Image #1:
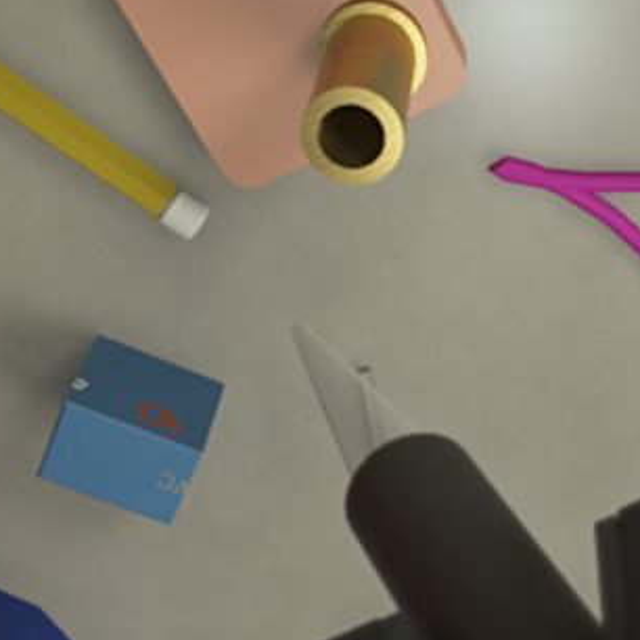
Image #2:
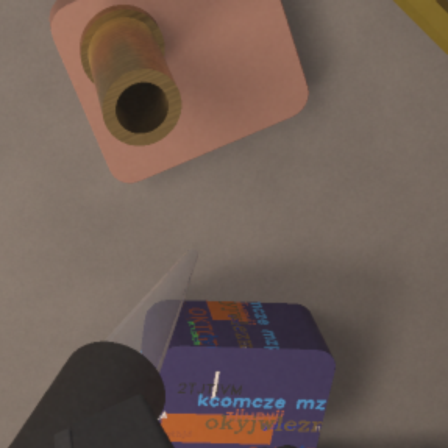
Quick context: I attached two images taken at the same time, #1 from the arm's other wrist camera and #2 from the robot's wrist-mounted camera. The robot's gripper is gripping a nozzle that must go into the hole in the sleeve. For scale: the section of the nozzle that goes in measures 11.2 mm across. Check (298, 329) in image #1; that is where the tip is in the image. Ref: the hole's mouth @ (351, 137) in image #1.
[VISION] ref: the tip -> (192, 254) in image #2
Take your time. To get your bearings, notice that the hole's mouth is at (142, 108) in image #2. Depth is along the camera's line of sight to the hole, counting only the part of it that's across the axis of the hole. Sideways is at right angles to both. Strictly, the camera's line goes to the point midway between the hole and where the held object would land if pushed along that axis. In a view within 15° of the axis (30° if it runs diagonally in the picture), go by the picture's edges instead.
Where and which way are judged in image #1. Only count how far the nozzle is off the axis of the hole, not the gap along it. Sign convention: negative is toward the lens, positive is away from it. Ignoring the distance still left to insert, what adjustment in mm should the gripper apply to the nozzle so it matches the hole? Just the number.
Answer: 0.8

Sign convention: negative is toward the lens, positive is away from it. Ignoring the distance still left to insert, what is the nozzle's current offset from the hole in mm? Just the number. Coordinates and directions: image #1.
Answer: -0.8

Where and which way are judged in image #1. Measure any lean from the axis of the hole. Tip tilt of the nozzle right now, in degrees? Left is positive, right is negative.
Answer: +22°

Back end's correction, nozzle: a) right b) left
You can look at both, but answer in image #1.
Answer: b

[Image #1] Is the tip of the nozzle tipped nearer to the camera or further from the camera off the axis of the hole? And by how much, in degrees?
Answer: 9° further
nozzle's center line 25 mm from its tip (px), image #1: (356, 413)
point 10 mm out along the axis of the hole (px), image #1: (346, 157)
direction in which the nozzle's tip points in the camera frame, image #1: [-0.40, -0.48, 0.78]
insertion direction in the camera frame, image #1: [0.00, -0.54, 0.84]
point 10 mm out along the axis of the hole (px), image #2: (147, 123)
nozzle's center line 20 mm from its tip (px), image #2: (160, 307)
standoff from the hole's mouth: 74.7 mm
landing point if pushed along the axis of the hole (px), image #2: (143, 112)
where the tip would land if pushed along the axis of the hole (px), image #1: (349, 132)
